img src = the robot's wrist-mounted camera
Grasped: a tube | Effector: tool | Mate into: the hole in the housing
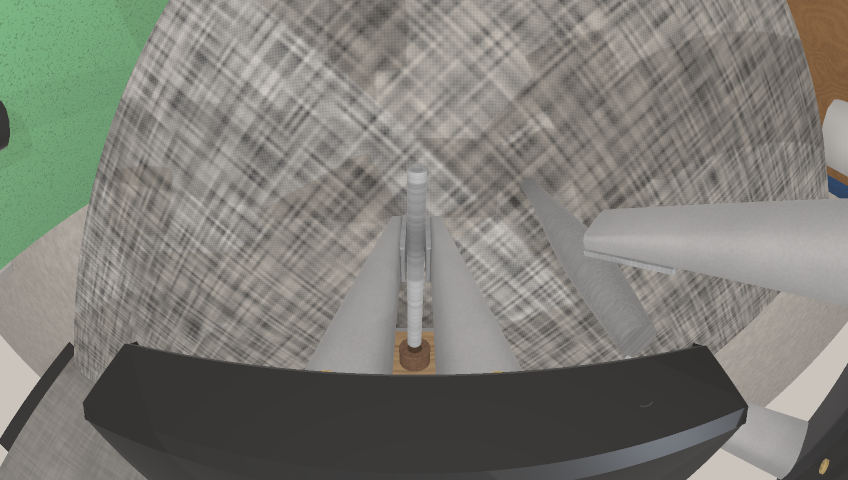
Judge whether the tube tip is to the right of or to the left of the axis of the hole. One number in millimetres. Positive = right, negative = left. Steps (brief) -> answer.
Tip at (414, 342), hole at (414, 347)
Gap along the axis ≈ 5.8 mm
Pushed straight in, it lands at (414, 348)
Its miss has a component of 0.2 px left
Scale that way ≈ 1.69 px/mm
Offset = 0.2 / 1.69 = 0.1 mm
Final answer: -0.1
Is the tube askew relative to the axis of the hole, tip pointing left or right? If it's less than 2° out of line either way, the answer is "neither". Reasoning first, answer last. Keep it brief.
Tip at (414, 342)
50 mm back along its center line: (415, 277)
If it were straight, that would be at (413, 271)
The difference has a component of 1.8 px right
At about 2.04 px/mm, that's 1.8 / 2.04 = 0.9 mm
Its tail end leans asin(0.9 / 50) = 1° that way, so its tip points left
Final answer: neither
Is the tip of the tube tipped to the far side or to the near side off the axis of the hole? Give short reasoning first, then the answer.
If it were straight, the tube would be seen about 44° from end-on
It's seen about 39° from end-on
Its tail end leans 44 - 39 = 5° to the near side, so its tip points to the far side
Final answer: far side
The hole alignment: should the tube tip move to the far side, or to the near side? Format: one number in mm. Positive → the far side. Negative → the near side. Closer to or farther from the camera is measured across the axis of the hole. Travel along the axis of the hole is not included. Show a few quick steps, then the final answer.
Tip at (414, 342), hole at (414, 347)
Gap along the axis ≈ 5.8 mm
Pushed straight in, it lands at (414, 348)
Its miss has a component of 1.5 px to the near side
Scale that way ≈ 1.21 px/mm
Offset = 1.5 / 1.21 = 1.2 mm
Final answer: 1.2
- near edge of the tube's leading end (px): (414, 347)
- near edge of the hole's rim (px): (414, 352)
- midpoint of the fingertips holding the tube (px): (416, 230)
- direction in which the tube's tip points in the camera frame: [-0.02, 0.83, 0.56]
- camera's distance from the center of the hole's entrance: 21.3 cm
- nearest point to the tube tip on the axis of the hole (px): (414, 340)
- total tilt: 6°
